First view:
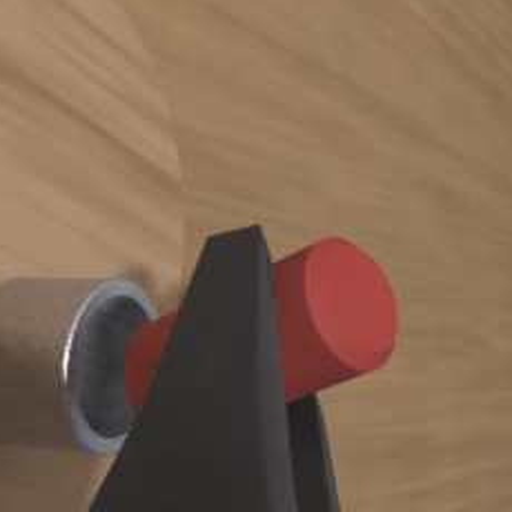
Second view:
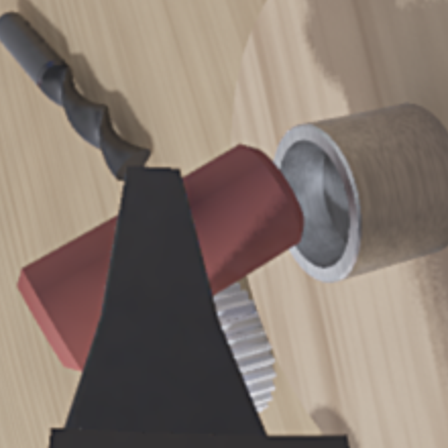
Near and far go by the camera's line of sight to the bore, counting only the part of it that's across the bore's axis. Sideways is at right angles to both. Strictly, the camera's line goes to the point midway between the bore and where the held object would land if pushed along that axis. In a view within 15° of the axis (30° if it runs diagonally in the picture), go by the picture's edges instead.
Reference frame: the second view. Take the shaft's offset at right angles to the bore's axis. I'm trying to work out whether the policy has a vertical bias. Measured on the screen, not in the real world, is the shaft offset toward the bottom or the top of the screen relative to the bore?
Top

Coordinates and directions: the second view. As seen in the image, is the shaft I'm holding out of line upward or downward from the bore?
upward

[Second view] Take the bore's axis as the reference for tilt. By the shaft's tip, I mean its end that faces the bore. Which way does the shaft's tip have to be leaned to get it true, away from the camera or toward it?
Away

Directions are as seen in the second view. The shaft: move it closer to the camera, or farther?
Farther

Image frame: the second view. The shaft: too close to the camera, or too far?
Too close

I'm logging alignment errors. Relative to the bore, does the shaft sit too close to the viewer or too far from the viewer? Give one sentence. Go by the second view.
It sits too close to the viewer.

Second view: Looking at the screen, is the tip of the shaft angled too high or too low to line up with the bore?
Too high

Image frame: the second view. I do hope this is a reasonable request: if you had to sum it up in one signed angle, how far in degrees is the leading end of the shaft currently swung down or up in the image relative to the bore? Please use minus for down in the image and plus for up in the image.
+19°
